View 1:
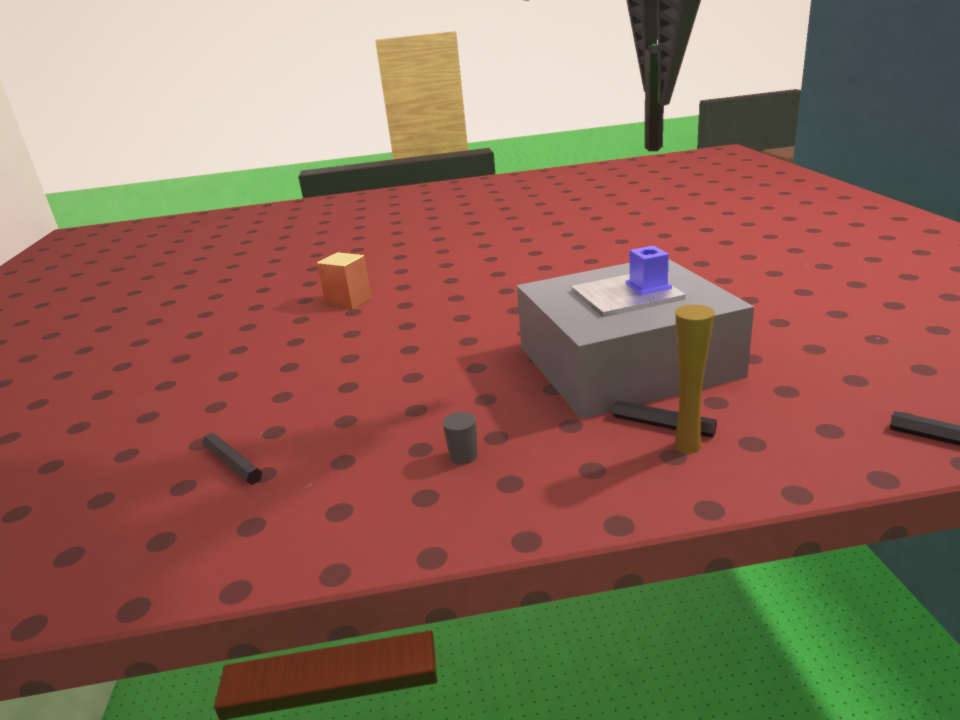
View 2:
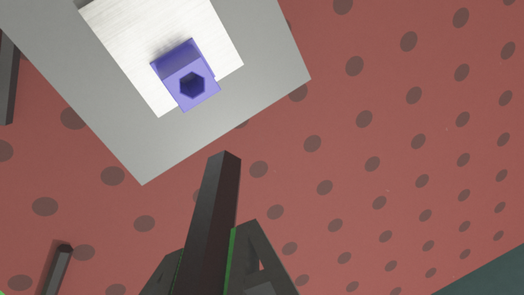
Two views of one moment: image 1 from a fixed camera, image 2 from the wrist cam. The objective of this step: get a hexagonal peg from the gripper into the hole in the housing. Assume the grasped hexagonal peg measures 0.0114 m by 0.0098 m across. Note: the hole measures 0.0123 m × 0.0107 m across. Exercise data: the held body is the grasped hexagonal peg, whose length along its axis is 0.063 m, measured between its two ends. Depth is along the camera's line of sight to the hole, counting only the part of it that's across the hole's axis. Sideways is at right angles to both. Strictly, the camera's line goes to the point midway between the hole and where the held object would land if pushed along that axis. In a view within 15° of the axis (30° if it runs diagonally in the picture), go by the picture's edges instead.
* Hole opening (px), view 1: (648, 251)
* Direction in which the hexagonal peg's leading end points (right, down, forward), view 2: [0.01, -0.46, 0.89]
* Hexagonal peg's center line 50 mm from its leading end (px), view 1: (654, 70)
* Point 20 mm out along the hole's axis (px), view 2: (201, 101)
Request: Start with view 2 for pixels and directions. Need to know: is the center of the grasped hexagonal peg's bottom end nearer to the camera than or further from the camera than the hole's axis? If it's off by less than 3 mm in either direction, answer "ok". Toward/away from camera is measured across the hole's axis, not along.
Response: ok
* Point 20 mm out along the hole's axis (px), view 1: (649, 223)
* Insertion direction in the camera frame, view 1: [0.09, 0.88, 0.46]
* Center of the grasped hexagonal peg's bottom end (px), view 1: (653, 147)
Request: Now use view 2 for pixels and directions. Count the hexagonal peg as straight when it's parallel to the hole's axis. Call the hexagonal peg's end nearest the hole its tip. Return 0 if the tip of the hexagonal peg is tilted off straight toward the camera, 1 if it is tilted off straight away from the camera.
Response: 1
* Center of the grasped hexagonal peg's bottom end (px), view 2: (224, 166)
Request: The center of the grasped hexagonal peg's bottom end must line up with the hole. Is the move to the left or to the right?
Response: Right
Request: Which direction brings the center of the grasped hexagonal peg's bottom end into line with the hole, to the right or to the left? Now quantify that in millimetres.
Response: Right, 3.5 mm
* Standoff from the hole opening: 70.3 mm
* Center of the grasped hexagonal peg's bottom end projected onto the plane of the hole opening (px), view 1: (651, 253)
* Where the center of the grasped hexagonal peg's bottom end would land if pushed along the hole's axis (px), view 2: (185, 89)
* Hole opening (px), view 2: (192, 85)
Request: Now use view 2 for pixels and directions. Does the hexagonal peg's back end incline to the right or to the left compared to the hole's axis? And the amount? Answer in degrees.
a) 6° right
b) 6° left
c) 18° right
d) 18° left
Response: d
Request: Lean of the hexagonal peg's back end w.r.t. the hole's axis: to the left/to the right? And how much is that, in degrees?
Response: Left, 18°
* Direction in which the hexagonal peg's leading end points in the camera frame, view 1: [0.16, 0.68, 0.72]
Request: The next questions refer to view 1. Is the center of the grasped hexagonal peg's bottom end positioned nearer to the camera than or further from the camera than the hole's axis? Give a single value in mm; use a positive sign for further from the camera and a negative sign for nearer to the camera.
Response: -3.0
